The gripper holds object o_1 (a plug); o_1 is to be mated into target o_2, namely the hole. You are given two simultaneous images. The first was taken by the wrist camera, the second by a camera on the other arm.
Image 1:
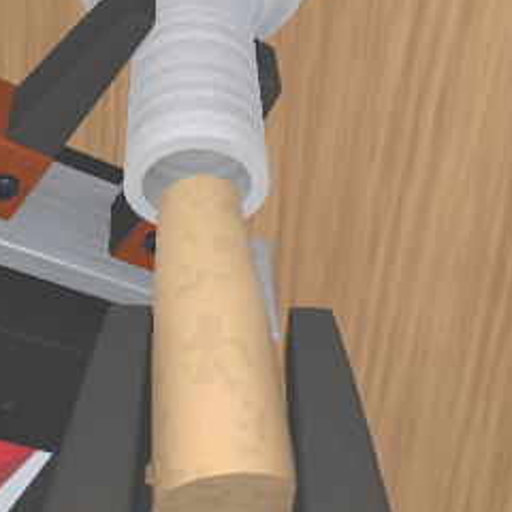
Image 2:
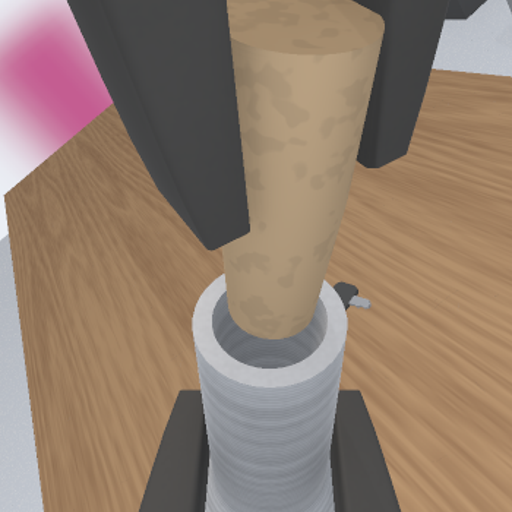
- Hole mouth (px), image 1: [196, 186]
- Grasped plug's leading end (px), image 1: [198, 202]
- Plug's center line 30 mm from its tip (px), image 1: [221, 442]
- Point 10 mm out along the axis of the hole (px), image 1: [198, 250]
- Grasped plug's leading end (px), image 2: [271, 303]
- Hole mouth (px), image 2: [269, 317]
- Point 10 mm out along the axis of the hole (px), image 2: [269, 262]
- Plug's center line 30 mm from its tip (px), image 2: [291, 80]
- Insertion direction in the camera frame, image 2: [0.00, 0.77, 0.64]
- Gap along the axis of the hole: 2.6 mm
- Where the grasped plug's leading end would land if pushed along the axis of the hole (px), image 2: [271, 316]
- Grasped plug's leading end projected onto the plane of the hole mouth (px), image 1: [198, 186]
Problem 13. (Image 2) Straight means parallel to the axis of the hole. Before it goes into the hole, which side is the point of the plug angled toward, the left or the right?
It's angled toward the left.
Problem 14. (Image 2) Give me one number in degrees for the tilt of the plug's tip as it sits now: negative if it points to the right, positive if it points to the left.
+3°
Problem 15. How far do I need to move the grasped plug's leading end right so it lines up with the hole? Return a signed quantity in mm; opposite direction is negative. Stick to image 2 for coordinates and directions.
-0.2
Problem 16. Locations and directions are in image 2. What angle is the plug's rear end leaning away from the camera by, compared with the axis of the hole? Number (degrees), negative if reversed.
1
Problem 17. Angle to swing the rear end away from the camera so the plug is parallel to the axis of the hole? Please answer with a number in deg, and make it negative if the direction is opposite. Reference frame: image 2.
-1
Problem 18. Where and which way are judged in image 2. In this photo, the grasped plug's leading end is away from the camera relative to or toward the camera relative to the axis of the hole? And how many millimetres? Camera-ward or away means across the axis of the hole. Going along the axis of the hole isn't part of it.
Away, 0.1 mm
